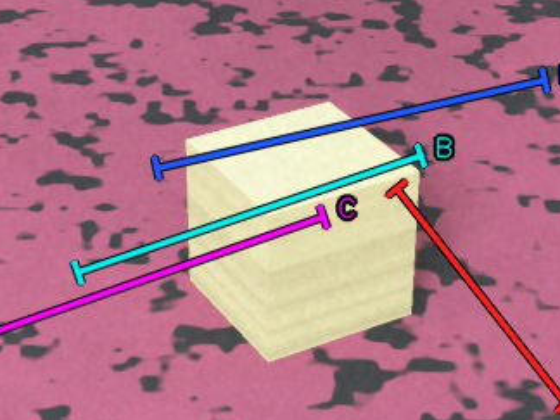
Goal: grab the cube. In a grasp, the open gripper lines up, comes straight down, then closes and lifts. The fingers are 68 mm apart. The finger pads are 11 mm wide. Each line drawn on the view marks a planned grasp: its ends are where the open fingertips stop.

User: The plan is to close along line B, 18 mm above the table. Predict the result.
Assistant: It's held firmly, and lifts cleanly.
